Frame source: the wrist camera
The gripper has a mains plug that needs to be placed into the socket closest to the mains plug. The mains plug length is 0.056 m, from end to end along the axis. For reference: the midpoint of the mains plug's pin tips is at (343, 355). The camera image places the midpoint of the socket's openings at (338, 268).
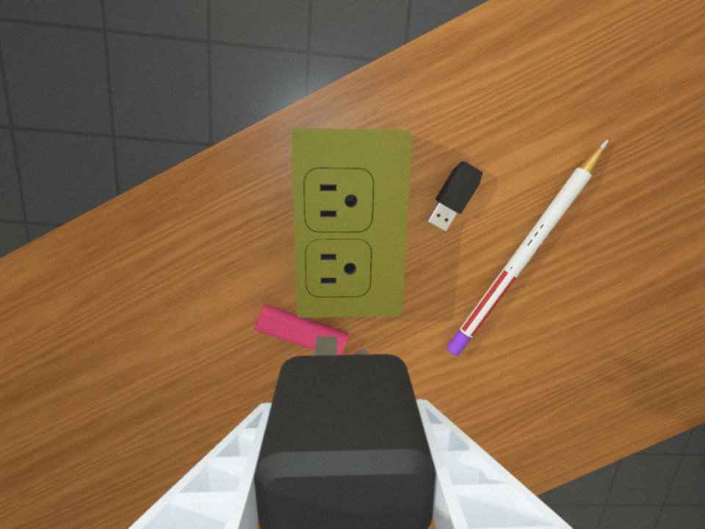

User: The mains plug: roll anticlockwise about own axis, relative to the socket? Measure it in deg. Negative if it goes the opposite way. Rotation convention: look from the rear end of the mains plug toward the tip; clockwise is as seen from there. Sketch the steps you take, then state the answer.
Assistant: Across its tip, its midline runs from (317, 356) to (369, 355)
Matched to the socket, that would run from (317, 355) to (369, 355)
So it's rolled about 1° anticlockwise
So: +1
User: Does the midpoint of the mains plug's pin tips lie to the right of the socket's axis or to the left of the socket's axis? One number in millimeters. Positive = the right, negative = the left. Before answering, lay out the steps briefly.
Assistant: Tip at (343, 355), socket at (338, 268)
Gap along the axis ≈ 84.9 mm
Pushed straight in, it lands at (334, 270)
Its miss has a component of 4.7 px to the left
Scale that way ≈ 1.96 px/mm
Offset = 4.7 / 1.96 = 2.4 mm
So: -2.4
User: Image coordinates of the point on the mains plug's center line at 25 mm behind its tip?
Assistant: (344, 406)
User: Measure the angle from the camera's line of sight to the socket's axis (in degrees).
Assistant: 18
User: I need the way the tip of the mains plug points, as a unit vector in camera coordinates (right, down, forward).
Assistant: [-0.03, -0.31, 0.95]
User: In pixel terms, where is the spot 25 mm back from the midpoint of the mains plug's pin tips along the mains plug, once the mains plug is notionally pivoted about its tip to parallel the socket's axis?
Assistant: (349, 405)
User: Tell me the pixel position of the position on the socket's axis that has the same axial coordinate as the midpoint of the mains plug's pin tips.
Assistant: (350, 353)
